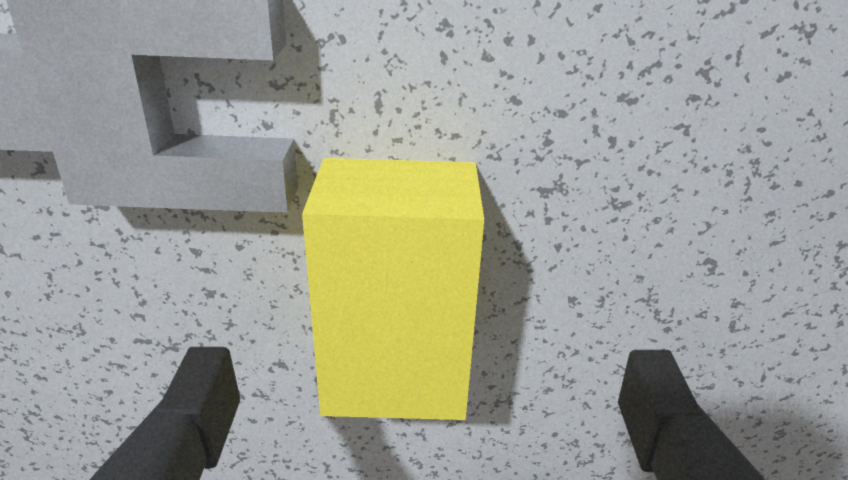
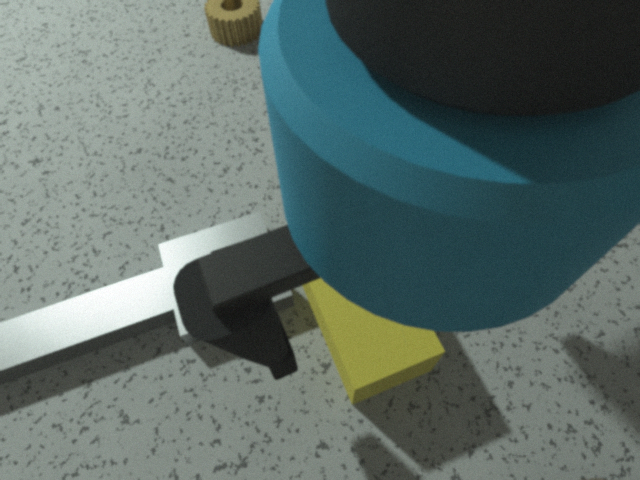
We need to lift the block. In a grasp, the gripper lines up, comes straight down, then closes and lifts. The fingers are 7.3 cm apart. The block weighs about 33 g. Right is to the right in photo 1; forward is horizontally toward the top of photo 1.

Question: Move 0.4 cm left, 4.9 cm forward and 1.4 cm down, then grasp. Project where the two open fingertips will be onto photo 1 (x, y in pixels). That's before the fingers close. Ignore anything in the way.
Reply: (186, 99) and (624, 101)

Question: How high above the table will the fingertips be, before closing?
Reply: 1.5 cm

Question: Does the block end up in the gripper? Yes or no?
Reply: No

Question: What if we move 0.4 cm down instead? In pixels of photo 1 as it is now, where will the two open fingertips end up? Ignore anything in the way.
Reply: (241, 357) and (617, 360)
